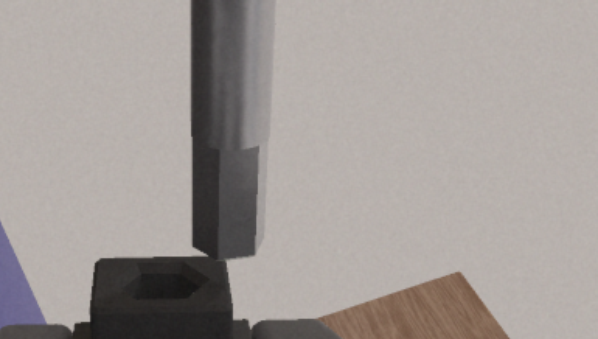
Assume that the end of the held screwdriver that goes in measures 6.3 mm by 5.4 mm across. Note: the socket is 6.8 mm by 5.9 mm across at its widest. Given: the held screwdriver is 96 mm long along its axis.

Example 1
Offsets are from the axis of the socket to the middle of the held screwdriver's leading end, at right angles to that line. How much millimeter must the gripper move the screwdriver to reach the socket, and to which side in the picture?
6 mm to the left

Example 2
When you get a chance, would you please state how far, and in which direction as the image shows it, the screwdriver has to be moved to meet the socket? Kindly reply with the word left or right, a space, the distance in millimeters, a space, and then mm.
left 6 mm

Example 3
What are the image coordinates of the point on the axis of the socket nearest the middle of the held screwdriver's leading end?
(160, 249)

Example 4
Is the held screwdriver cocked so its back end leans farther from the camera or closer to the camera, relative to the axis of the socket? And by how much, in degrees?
Closer, 5°

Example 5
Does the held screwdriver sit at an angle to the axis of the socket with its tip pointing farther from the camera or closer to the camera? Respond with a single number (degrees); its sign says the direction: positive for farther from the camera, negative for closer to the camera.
5

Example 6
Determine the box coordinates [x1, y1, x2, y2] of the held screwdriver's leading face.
[193, 229, 262, 263]

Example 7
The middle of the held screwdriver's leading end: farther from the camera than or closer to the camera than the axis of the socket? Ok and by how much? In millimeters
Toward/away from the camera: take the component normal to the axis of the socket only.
Farther, 1 mm

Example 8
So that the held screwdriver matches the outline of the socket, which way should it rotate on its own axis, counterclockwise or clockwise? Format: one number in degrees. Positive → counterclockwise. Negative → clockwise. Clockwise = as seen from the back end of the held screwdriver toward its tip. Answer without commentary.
-11

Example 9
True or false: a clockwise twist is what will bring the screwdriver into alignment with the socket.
True

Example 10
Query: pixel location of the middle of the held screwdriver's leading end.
(228, 246)

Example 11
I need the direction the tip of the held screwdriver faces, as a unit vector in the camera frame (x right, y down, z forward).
[0.02, 0.81, 0.58]

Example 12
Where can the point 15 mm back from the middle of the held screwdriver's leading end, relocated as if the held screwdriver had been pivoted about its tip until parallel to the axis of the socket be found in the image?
(231, 65)

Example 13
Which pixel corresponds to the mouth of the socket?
(160, 280)

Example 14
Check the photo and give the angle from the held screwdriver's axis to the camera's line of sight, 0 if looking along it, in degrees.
61°

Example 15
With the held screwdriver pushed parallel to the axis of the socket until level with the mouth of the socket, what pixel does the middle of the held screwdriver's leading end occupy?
(227, 277)
